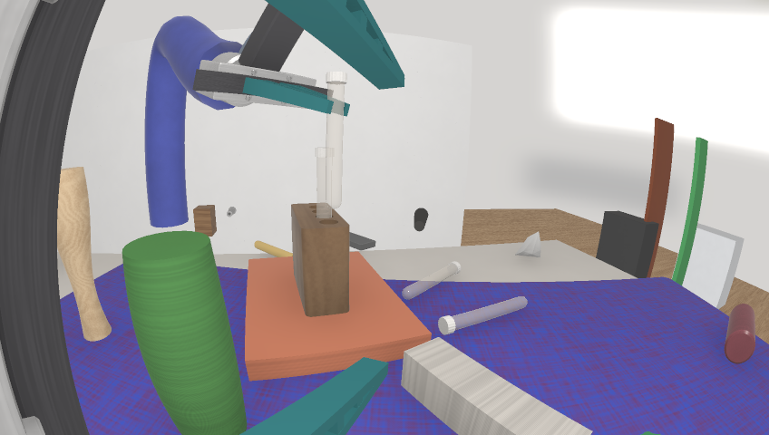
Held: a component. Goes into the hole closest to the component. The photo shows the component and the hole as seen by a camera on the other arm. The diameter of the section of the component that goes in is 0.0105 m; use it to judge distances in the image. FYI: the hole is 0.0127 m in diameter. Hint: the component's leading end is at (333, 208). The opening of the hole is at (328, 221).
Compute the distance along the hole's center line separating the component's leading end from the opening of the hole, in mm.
9 mm

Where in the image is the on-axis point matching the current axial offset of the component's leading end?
(328, 207)

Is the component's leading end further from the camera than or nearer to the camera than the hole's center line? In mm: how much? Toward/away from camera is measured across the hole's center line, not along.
Can't tell exactly from this view: somewhere between 7 mm nearer and 4 mm further. A closer look or another angle would help.

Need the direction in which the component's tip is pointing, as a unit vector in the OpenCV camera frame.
[-0.04, 0.97, 0.23]

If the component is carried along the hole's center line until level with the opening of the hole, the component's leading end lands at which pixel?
(333, 223)

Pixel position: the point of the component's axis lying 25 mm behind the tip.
(333, 169)

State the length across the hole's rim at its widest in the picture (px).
19 px

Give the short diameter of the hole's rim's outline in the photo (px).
5 px
